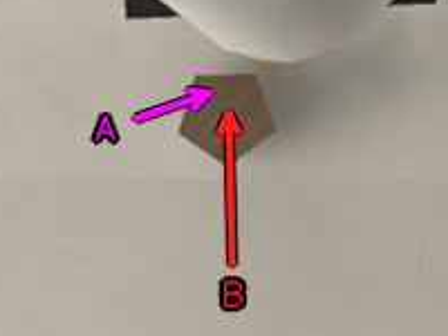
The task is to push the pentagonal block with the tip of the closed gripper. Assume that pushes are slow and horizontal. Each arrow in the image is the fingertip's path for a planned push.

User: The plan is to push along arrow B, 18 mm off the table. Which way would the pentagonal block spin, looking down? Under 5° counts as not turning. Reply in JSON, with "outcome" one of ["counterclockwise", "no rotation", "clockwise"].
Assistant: {"outcome": "no rotation"}
